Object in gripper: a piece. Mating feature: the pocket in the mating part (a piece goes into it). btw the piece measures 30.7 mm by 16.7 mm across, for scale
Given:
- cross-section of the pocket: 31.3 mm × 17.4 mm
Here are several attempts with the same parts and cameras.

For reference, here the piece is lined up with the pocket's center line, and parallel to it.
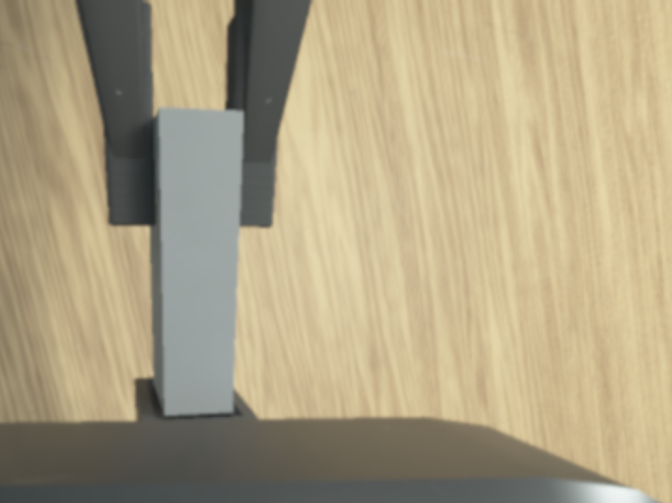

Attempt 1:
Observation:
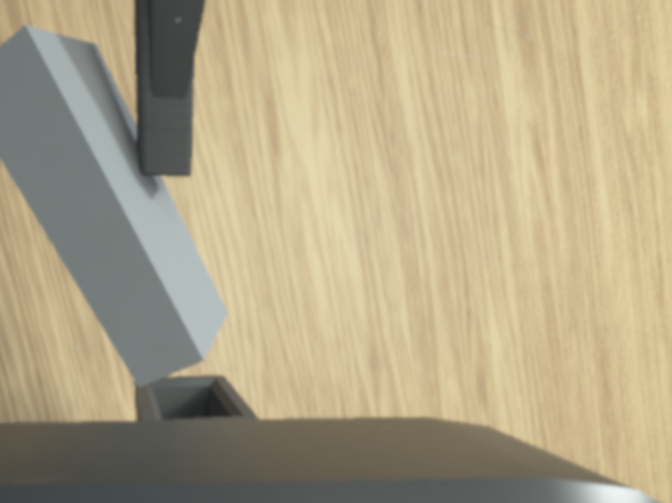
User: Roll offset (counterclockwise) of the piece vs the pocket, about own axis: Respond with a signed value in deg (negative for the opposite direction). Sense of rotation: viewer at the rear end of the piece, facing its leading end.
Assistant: -24
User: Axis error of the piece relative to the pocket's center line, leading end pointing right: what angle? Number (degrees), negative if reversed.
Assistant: +28
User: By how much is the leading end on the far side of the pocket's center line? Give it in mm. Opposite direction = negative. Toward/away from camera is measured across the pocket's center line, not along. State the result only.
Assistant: -10
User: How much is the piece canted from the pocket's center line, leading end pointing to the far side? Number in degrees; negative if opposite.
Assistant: +3
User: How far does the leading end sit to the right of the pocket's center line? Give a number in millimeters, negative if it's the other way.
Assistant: -1
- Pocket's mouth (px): (189, 396)
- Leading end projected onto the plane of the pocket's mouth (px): (186, 407)

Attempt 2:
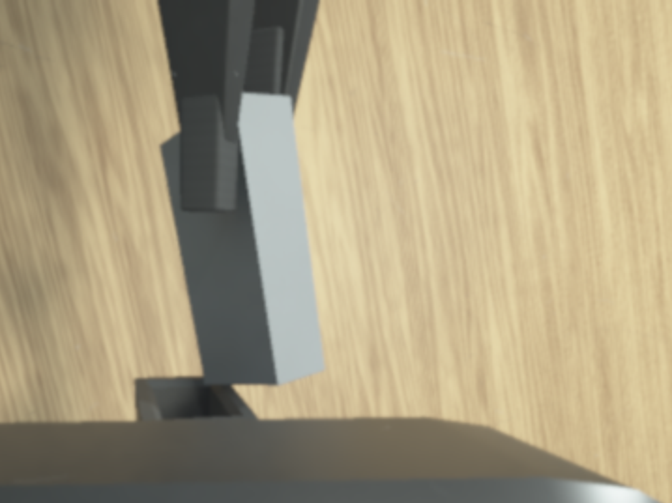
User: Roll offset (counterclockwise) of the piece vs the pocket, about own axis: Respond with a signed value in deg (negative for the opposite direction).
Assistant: +27
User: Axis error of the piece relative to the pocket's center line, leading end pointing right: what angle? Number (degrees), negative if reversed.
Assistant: +12
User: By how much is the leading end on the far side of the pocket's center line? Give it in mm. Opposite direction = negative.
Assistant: +5
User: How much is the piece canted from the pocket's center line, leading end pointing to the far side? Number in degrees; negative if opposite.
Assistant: -7
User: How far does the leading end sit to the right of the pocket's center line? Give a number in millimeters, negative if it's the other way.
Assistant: +19
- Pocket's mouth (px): (189, 396)
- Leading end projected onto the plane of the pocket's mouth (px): (260, 392)
